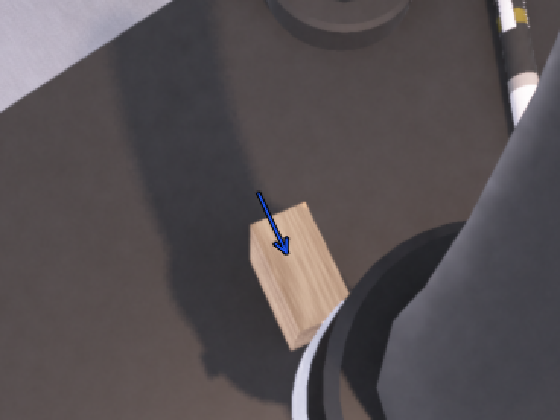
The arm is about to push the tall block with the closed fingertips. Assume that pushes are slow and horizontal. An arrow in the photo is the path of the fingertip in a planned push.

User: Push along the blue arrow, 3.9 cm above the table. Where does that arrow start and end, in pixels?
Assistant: From (258, 193) to (286, 252)

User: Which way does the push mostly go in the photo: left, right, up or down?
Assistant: down

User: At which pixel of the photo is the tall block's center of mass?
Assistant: (297, 282)

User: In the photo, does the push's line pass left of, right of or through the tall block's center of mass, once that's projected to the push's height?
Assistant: Through it

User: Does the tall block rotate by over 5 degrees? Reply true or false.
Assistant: false
